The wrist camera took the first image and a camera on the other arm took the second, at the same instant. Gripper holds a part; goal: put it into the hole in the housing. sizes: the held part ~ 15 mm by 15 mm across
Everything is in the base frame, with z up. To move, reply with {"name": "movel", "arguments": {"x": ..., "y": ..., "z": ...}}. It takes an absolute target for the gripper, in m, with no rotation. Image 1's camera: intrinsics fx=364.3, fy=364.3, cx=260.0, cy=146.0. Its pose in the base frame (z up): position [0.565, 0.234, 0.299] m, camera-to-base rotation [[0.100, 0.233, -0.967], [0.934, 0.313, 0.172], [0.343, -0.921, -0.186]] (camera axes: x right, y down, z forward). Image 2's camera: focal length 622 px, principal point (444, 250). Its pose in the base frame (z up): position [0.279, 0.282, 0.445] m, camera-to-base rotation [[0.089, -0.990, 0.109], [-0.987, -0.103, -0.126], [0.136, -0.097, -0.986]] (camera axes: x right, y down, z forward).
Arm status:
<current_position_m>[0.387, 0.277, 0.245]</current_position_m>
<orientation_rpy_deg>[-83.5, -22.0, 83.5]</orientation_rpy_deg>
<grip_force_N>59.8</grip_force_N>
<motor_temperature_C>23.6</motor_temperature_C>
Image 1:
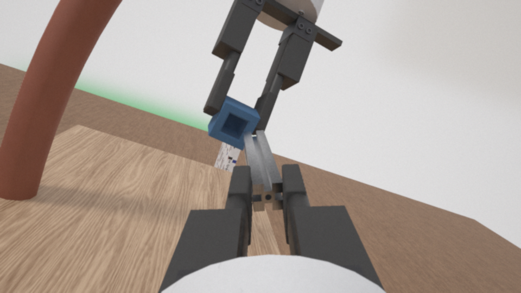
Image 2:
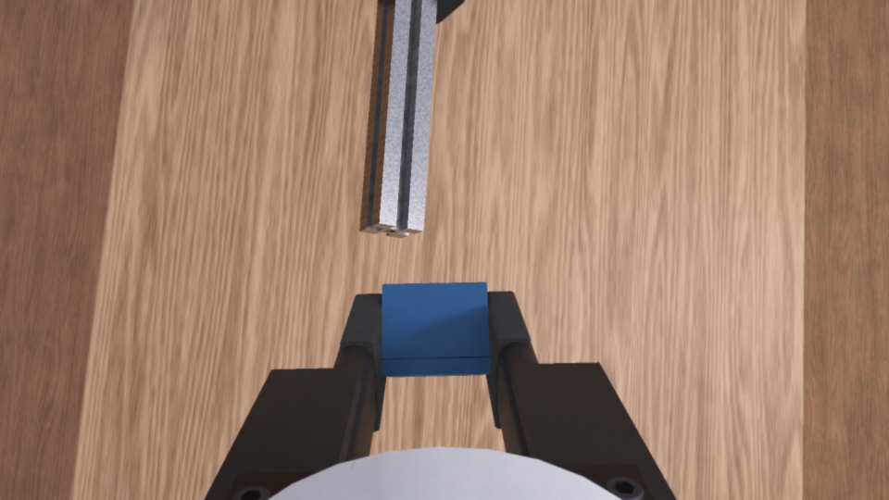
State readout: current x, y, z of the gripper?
[0.387, 0.277, 0.245]
